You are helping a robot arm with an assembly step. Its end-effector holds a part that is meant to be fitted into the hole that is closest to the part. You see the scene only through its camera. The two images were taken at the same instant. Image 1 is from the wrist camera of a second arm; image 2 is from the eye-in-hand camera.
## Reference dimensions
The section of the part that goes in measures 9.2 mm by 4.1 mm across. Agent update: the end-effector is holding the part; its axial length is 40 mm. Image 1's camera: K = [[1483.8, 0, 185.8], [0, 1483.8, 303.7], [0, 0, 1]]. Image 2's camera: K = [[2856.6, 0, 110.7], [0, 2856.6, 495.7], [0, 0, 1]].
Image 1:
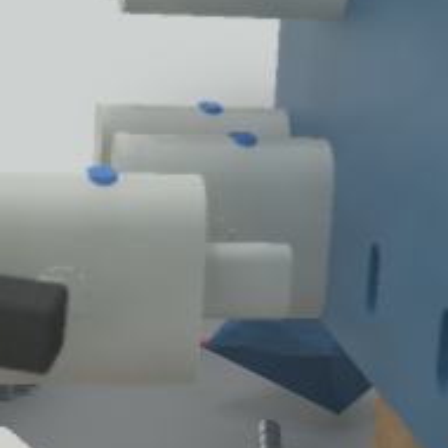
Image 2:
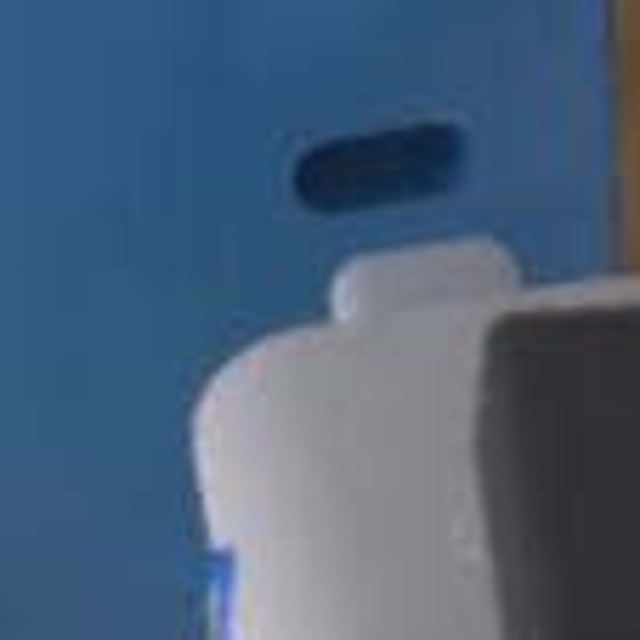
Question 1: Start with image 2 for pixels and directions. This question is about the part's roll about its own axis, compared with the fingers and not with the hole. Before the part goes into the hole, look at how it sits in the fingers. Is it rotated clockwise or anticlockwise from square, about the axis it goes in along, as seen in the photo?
It's rotated anticlockwise from square.

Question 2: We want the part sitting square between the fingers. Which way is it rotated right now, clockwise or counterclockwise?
Right now it's rotated counterclockwise, by 3.6°.
